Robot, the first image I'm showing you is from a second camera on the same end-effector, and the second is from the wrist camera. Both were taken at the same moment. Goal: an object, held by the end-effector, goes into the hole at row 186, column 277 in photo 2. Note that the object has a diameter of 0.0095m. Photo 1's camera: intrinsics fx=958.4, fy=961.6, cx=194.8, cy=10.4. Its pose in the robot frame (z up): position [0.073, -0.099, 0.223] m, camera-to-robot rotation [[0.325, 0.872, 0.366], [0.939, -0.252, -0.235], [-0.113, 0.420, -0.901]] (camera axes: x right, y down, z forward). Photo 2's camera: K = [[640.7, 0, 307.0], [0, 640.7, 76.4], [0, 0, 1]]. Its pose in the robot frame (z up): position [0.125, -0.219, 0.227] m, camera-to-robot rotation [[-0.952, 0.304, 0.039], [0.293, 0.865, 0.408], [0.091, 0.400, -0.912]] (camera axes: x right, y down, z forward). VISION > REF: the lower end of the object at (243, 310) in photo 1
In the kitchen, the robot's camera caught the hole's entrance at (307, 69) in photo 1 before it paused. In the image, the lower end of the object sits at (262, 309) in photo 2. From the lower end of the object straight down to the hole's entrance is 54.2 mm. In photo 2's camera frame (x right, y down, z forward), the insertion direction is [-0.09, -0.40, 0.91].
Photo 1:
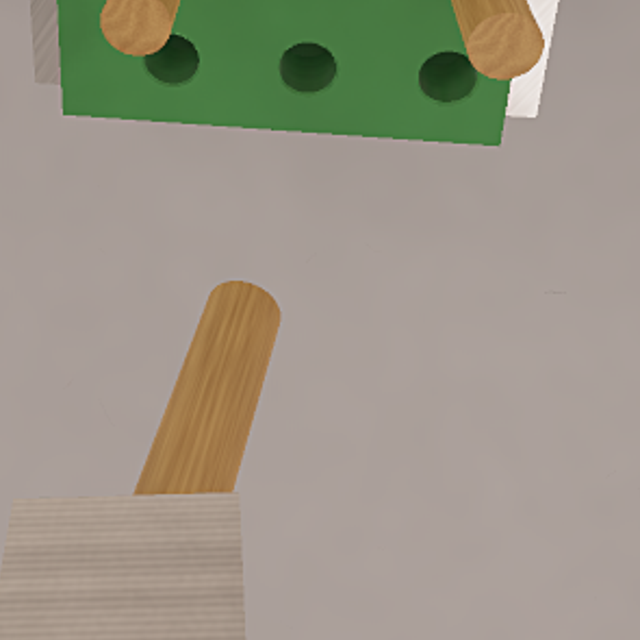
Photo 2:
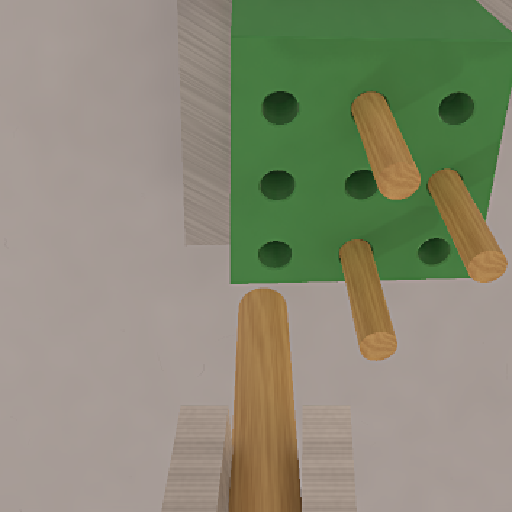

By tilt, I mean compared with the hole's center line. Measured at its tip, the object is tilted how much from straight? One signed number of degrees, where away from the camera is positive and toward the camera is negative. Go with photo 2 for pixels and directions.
+9°

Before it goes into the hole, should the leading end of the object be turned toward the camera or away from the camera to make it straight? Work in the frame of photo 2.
toward

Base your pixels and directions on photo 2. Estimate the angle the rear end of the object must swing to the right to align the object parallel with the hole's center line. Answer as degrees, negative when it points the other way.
1

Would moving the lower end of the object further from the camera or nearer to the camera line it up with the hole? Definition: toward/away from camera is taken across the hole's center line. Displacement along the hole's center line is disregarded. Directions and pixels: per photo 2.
Further

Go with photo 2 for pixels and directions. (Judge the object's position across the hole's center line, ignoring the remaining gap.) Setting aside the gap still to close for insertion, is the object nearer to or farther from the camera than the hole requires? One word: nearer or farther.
nearer
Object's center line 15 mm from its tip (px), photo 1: (213, 403)
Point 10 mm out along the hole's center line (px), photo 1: (307, 98)
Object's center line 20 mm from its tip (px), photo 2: (263, 381)
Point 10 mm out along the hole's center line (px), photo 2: (279, 207)
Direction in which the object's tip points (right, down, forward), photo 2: [-0.07, -0.24, 0.97]
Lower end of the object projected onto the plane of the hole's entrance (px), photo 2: (257, 163)
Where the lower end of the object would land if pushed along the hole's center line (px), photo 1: (264, 95)
